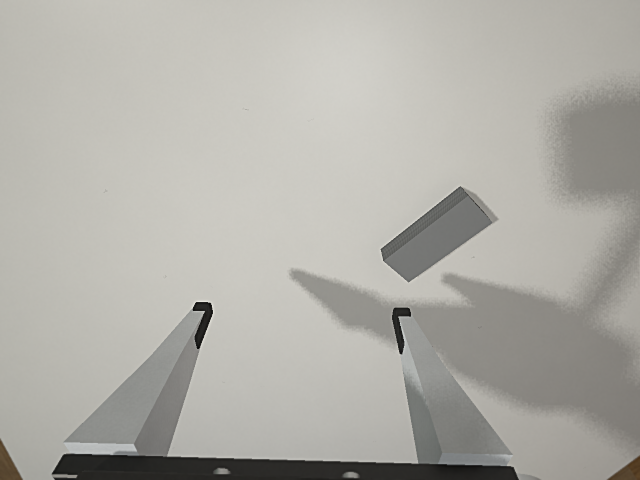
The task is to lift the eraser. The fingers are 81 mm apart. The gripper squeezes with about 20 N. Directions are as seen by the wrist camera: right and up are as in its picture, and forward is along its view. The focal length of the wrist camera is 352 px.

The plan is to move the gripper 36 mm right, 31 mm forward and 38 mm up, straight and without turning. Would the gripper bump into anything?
Yes
